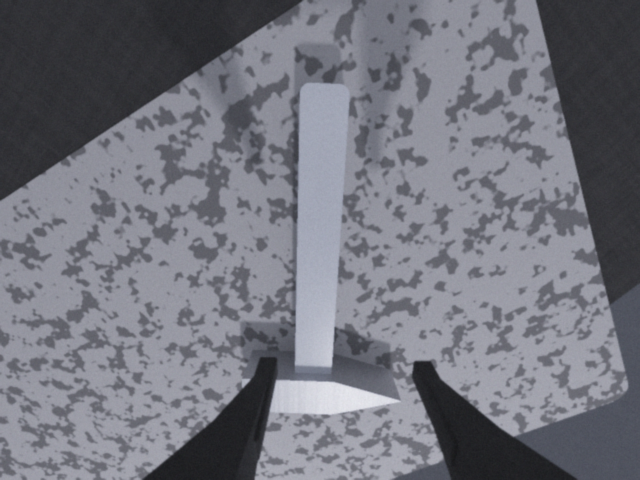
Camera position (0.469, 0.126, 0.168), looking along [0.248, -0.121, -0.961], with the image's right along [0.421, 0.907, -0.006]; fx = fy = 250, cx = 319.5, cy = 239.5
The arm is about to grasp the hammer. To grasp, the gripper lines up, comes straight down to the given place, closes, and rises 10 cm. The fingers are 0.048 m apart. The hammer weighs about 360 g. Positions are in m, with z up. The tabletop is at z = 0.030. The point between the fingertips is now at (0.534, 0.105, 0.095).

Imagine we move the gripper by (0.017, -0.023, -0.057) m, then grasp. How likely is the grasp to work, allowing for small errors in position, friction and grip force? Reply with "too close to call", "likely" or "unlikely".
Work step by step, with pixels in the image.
Open fingertips: (273, 327) and (352, 329)
Their height above the table: 0.008 m
Way in: clear.
The fingers overlap it by 0.010 m from their tips.
Width at the pads: 0.020 m
Once gripped, the pads press on it head-on.
Weight: about 360 g
Center of mass: (308, 369), 0.027 m horizontally from the middle of where it's gripped
The pads can hold that.
Answer: likely

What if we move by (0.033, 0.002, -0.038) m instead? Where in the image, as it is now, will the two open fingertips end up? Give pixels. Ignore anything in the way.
(321, 356) and (410, 358)

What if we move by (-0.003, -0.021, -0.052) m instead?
(257, 305) and (342, 306)
